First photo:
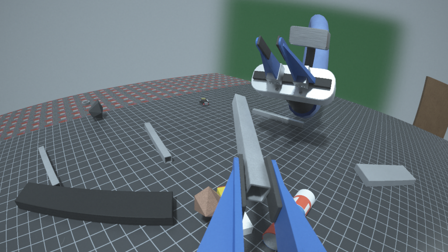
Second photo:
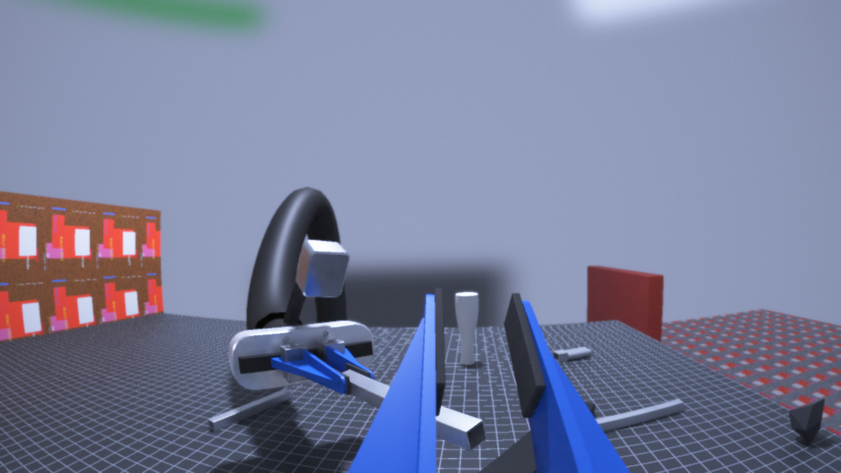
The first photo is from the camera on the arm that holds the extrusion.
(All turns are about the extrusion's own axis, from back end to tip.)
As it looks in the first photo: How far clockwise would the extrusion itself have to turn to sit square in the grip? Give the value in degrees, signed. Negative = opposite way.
-13
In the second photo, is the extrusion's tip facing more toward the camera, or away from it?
Toward
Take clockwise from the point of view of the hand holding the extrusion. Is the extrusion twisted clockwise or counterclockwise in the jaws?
Clockwise
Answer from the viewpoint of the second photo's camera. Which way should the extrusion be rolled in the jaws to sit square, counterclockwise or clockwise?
Clockwise
